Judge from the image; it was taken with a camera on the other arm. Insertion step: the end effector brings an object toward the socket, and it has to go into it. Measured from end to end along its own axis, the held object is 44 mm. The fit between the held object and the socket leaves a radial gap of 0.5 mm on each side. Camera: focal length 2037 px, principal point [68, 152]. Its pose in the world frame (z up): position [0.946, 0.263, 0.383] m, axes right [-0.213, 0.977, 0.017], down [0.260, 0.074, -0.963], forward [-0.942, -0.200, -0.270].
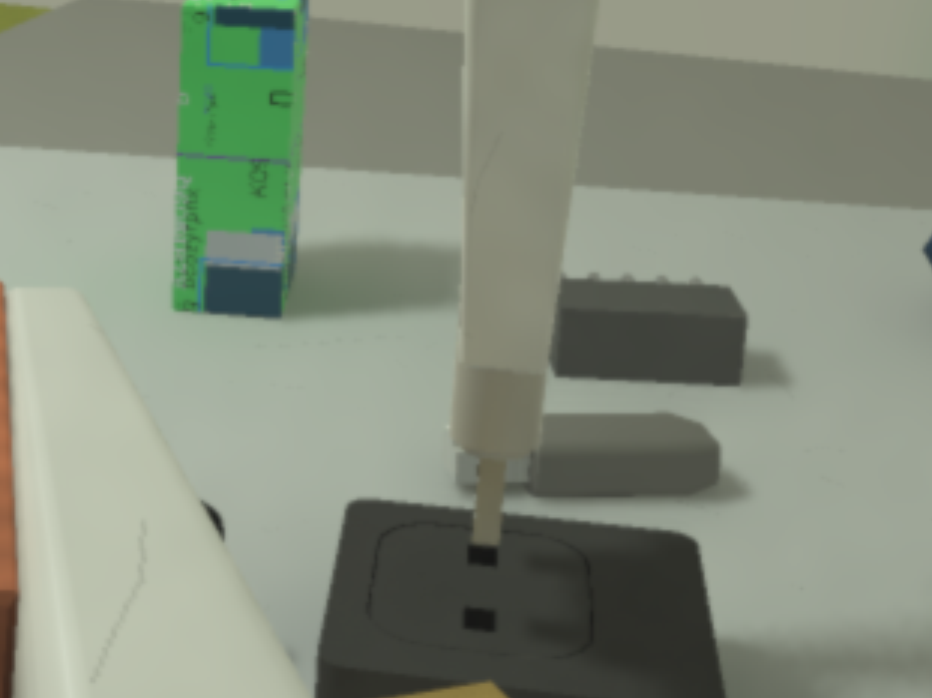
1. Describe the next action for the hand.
It's lined up and straight, so guide it straight in.
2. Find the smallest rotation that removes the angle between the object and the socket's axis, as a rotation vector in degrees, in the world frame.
[0, 0, 0]
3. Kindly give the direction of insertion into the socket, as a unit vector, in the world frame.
[0.00, 0.00, -1.00]
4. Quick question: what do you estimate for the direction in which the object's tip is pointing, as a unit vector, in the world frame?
[0.00, -0.01, -1.00]
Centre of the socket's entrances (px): [480, 586]
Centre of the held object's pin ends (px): [487, 507]
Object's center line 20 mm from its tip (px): [497, 389]
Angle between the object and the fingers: 0.6°
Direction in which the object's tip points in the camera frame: [-0.02, 0.96, 0.27]
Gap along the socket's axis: 1.4 cm
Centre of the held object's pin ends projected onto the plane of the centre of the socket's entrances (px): [480, 586]
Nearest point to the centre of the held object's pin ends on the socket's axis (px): [487, 507]
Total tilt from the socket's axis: 0.3°
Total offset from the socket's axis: 0.0 cm
